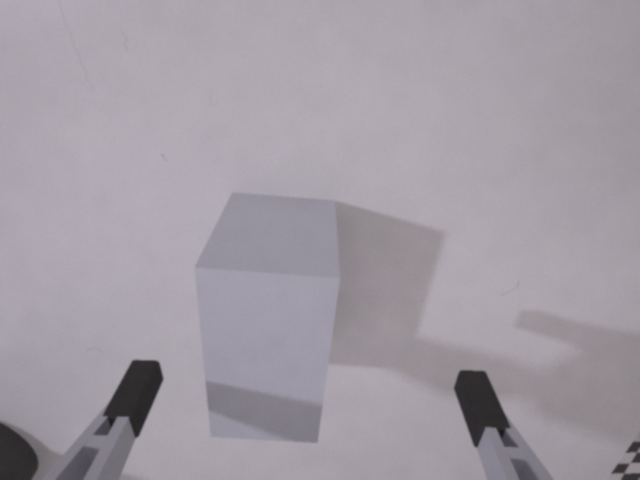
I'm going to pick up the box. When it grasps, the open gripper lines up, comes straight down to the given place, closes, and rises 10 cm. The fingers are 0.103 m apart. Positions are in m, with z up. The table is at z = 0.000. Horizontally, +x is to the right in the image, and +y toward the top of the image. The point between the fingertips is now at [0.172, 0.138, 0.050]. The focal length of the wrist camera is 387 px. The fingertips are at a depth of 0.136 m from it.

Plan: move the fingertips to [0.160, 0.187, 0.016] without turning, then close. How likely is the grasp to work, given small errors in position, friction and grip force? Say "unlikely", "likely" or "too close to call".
too close to call
